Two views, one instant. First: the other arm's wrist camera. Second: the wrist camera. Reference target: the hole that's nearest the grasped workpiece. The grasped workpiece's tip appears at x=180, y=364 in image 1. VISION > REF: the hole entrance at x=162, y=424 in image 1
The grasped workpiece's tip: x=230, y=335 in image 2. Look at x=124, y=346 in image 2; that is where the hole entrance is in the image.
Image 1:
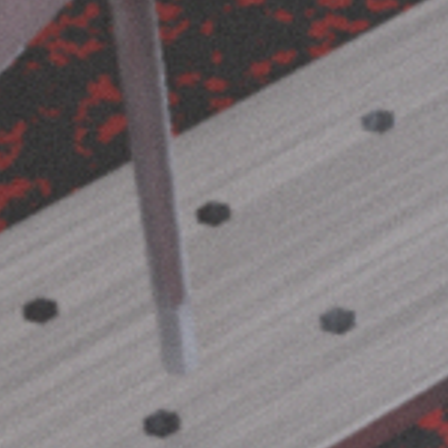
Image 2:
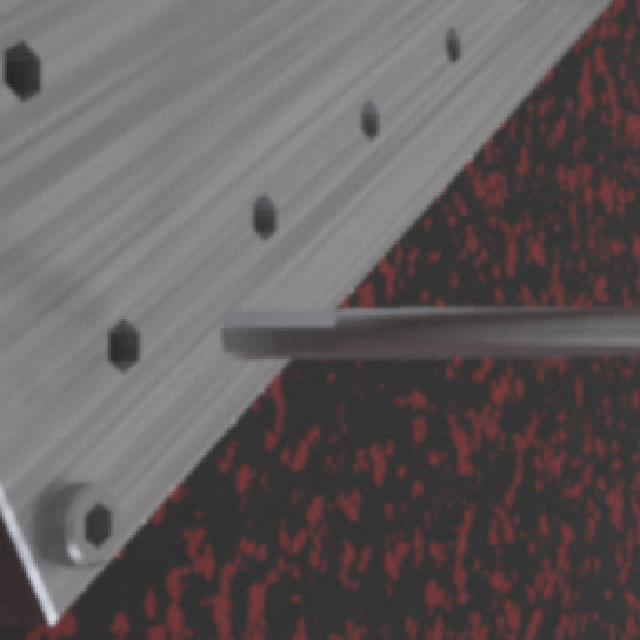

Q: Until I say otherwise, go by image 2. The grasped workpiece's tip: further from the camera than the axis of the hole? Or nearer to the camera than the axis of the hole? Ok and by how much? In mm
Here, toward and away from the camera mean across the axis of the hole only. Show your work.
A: Image 2: tip at x=230, y=335, hole at x=124, y=346
Image 1: tip at x=180, y=364, hole at x=162, y=424
Let g be the gap along the axis, d the offset away from image 2's camera, and s the offset downward in image 2
s ≈ -0.7 mm
In image 2 it looks 7.8 mm out along the axis: 0.84 g + 0.55 d = 7.8
In image 1 it looks 2.9 mm across the axis (right is positive): 1.0 d = 2.9
Solving: g = 7.4 mm, d = 2.9 mm
Final answer: 2.9 mm further
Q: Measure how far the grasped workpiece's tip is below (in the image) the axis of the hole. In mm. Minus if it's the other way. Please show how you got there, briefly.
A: Tip at x=230, y=335, hole at x=124, y=346
Gap along the axis ≈ 7.4 mm
Pushed straight in, it lands at x=145, y=336
Its miss has a component of 8.9 px toward the top of the picture
Scale that way ≈ 11.92 px/mm
Offset = 8.9 / 11.92 = 0.7 mm
Final answer: -0.7
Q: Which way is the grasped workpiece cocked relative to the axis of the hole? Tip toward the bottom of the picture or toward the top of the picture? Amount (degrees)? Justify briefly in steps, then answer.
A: Tip at x=230, y=335
30 mm back along its center line: x=580, y=331
If it were straight, that would be at x=579, y=329
The difference has a component of 2.2 px toward the bottom of the picture
At about 12.0 px/mm, that's 2.2 / 12.0 = 0.2 mm
Its rear end leans asin(0.2 / 30) = 0° that way
Final answer: 0°
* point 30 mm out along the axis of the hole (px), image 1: x=129, y=204
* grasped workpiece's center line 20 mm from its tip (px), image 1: x=160, y=216
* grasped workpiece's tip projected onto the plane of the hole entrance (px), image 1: x=187, y=415
